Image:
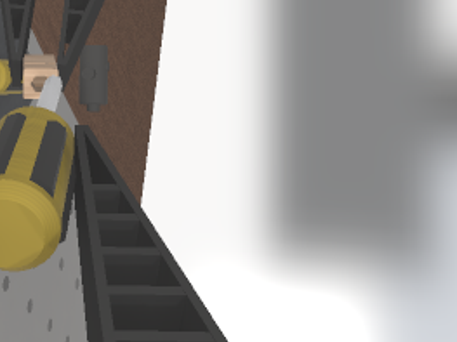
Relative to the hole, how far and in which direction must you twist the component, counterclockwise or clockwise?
Twist it 17° counterclockwise.

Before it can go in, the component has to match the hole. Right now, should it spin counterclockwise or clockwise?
counterclockwise

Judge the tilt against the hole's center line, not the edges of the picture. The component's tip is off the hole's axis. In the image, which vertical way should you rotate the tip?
Down

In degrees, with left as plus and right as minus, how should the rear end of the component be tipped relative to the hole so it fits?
-9°

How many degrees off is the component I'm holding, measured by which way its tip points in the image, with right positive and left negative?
9°

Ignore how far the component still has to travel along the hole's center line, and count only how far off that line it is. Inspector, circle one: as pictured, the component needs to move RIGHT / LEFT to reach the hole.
Left
